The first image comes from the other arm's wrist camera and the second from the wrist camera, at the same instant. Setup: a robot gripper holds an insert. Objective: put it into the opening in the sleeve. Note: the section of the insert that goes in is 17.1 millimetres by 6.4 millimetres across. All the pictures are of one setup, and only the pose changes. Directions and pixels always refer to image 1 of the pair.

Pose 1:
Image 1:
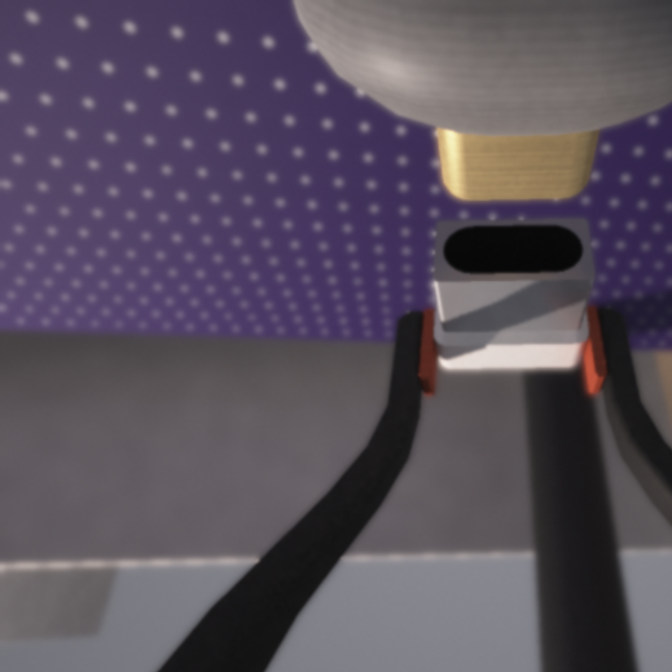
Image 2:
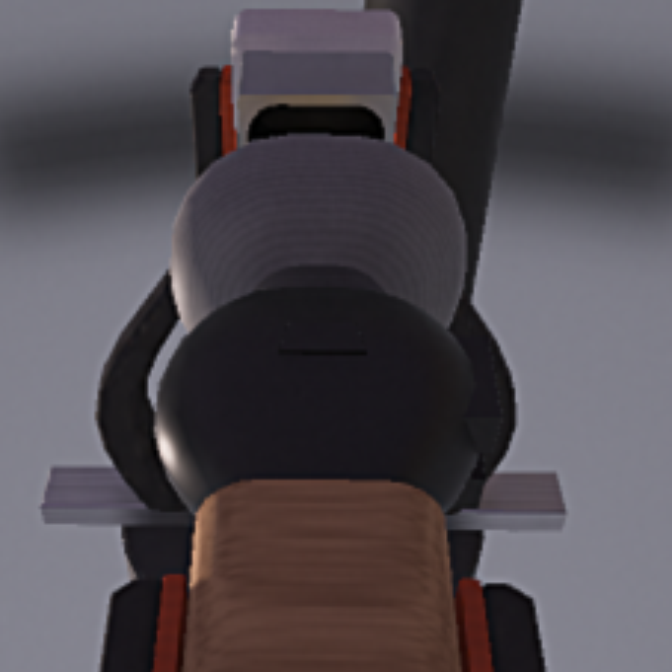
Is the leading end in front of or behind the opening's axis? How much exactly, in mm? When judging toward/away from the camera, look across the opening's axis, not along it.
0.0 mm

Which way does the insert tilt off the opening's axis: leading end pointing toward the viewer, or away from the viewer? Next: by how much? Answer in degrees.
0°

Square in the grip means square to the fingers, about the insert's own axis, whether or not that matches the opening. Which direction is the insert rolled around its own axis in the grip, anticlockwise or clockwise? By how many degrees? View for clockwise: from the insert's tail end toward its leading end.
0°

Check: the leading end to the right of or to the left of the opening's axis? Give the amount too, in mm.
0.0 mm
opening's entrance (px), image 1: (512, 248)

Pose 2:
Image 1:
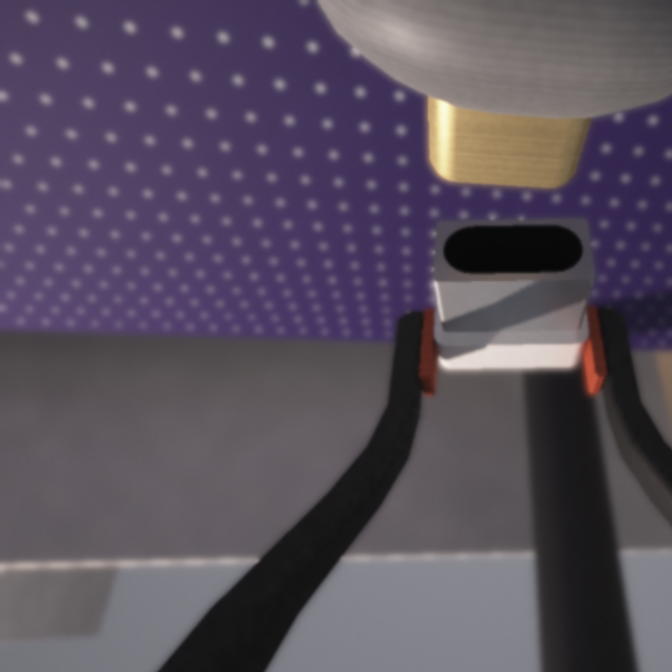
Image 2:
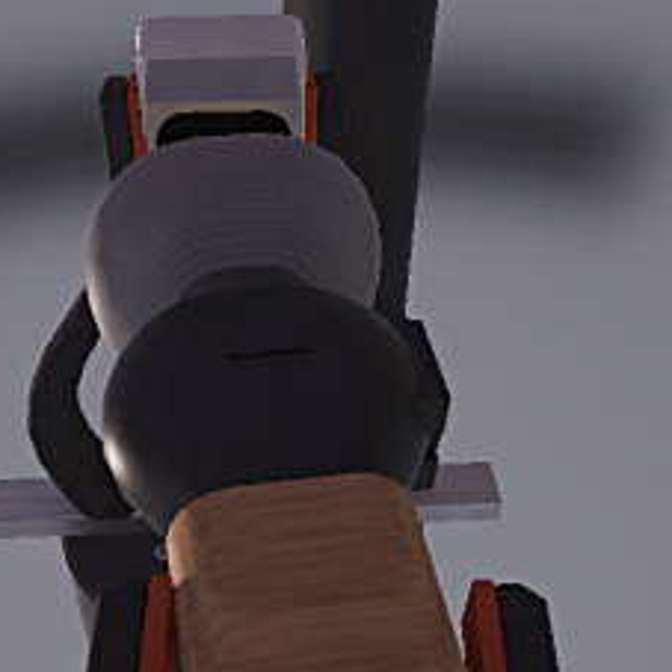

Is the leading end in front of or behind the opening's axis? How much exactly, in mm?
behind, 1.2 mm

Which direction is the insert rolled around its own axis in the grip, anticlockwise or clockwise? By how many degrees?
0°

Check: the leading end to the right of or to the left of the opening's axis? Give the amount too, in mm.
left, 1.6 mm
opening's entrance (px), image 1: (512, 248)
